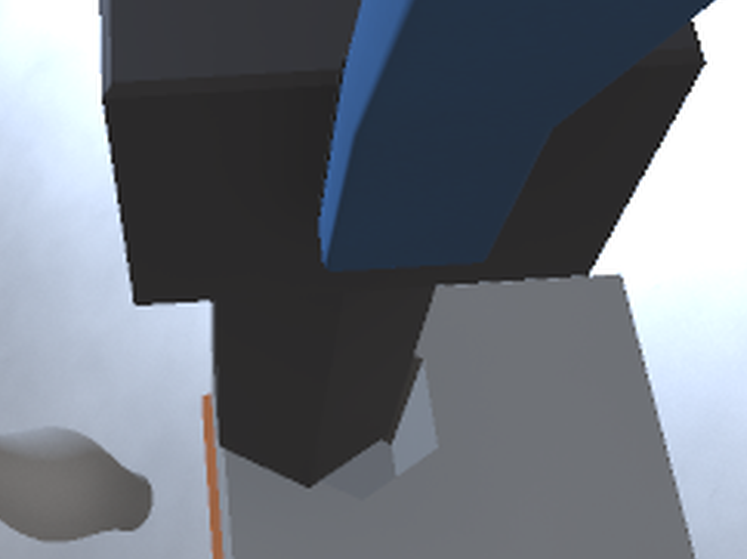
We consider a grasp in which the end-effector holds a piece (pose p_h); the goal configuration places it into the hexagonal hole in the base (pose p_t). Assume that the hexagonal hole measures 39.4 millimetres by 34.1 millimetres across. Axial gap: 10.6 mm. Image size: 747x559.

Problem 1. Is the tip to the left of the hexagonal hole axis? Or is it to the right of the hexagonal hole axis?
left
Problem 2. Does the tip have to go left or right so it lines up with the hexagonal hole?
right
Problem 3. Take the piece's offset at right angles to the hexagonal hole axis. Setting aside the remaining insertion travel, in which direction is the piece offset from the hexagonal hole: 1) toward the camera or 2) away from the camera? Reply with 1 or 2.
1
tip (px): (298, 394)
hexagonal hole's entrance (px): (350, 408)
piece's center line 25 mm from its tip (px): (305, 344)
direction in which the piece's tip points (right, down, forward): [0.00, 0.50, 0.87]
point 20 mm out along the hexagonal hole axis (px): (359, 372)
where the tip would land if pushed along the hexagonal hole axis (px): (296, 412)
